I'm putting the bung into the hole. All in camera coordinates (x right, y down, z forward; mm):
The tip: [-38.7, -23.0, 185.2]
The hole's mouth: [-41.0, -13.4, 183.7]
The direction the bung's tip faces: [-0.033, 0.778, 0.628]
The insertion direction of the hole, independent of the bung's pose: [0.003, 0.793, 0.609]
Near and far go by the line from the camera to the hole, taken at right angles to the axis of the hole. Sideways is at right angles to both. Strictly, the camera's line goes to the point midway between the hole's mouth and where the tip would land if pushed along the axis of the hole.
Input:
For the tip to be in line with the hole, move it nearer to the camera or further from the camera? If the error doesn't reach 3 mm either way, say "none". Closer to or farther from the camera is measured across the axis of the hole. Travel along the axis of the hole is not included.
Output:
Nearer
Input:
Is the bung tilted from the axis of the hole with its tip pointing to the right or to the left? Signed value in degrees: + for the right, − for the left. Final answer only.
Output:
-2
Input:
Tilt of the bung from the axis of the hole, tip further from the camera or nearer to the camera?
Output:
Further
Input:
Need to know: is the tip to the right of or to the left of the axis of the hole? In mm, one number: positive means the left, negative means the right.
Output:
-4
